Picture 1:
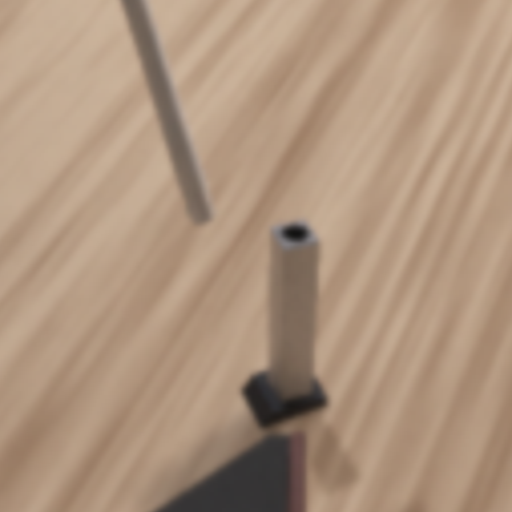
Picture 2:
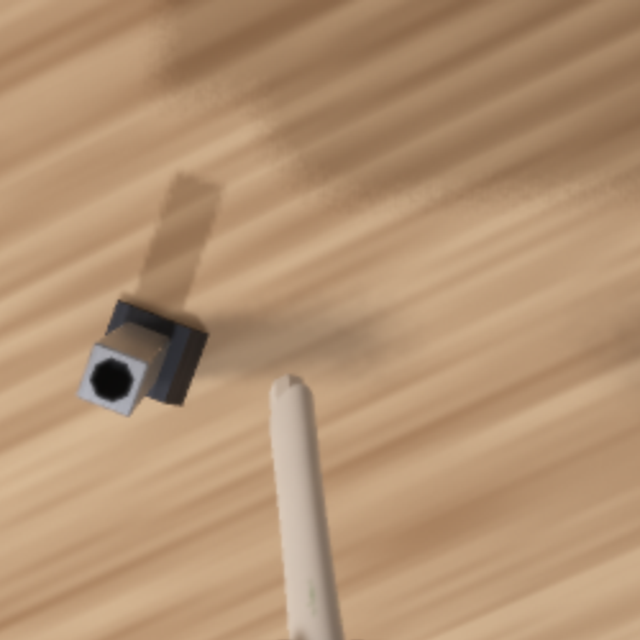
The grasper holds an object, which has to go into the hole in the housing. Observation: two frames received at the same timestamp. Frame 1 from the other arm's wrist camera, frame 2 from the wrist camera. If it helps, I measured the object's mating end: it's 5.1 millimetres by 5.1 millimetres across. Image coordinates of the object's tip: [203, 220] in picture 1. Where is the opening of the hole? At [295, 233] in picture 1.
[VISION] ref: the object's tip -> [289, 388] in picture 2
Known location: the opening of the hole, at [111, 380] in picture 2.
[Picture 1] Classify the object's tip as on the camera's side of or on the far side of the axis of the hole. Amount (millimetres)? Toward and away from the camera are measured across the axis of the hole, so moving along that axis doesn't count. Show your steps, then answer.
Tip at [203, 220], hole at [295, 233]
Gap along the axis ≈ 17.2 mm
Pushed straight in, it lands at [205, 286]
Its miss has a component of 53.7 px towards the camera
Scale that way ≈ 2.95 px/mm
Offset = 53.7 / 2.95 = 18.2 mm
Answer: camera's side, 18.2 mm
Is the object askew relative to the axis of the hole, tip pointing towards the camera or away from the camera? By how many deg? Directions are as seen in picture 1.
towards, 14°
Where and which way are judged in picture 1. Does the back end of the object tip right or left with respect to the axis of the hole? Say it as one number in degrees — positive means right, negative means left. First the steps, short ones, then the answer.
Tip at [203, 220]
30 mm back along its center line: [158, 76]
If it were straight, that would be at [199, 88]
The difference has a component of 43.3 px left
At about 5.43 px/mm, that's 43.3 / 5.43 = 8.0 mm
Its back end leans asin(8.0 / 30) = 15° that way, so its tip points right
Answer: -15
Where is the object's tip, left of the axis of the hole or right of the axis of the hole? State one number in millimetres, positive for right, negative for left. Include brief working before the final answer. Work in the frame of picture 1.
Tip at [203, 220], hole at [295, 233]
Gap along the axis ≈ 17.2 mm
Pushed straight in, it lands at [205, 286]
Its miss has a component of 89.2 px left
Scale that way ≈ 4.66 px/mm
Offset = 89.2 / 4.66 = 19.1 mm
Answer: -19.1
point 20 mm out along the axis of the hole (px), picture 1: [297, 157]
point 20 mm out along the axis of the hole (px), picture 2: [95, 395]
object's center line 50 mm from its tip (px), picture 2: [311, 600]
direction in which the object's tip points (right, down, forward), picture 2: [0.00, -0.59, 0.81]
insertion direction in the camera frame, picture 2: [0.05, -0.27, 0.96]
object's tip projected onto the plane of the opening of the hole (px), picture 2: [287, 375]
